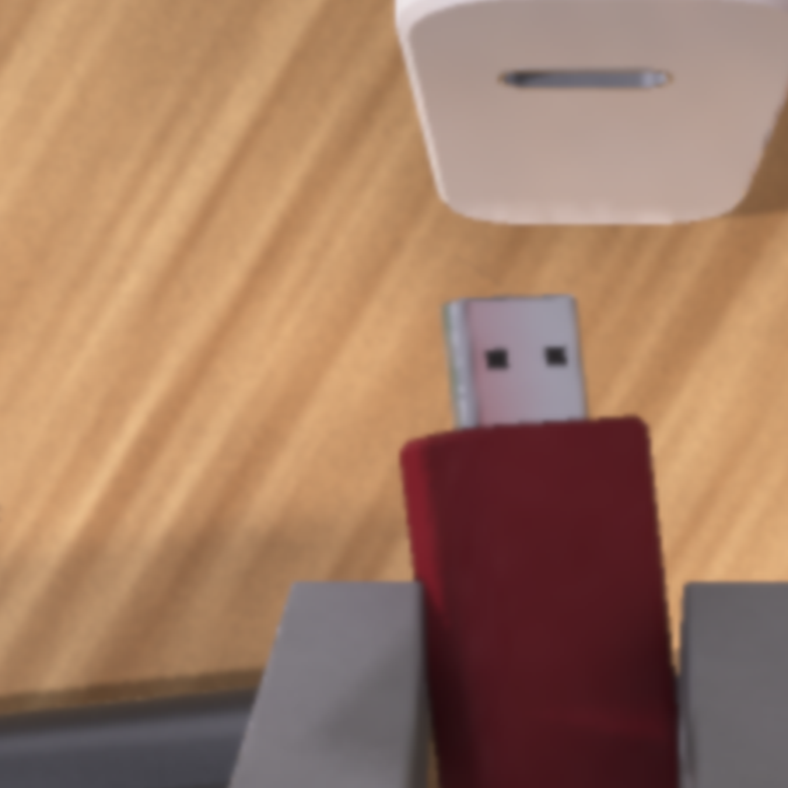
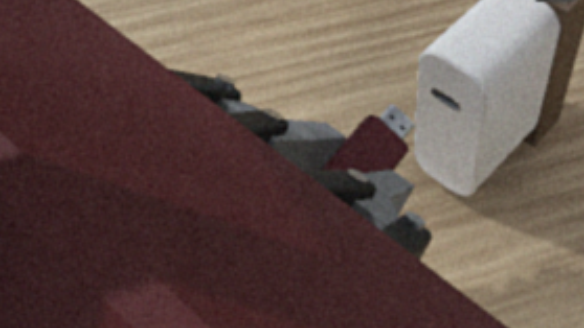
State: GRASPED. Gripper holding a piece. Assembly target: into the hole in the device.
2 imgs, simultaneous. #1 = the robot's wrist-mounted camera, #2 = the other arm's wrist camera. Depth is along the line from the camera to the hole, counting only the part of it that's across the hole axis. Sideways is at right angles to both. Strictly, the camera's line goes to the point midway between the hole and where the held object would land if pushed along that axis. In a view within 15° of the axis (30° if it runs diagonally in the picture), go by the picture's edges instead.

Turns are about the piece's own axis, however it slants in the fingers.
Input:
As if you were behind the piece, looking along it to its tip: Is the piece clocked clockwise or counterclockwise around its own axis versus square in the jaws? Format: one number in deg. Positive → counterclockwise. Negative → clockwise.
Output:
-30

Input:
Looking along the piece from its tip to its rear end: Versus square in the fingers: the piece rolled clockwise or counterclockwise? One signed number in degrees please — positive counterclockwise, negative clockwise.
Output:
30
